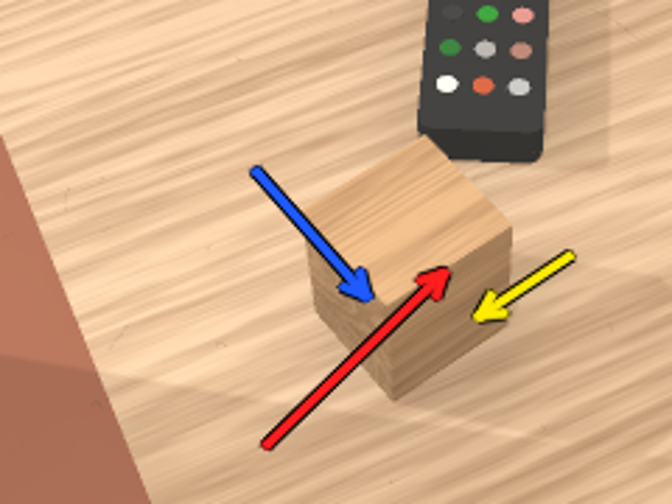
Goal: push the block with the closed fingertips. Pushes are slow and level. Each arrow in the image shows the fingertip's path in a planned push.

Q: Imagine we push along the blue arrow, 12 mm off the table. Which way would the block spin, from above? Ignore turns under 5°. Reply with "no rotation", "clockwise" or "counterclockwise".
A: counterclockwise
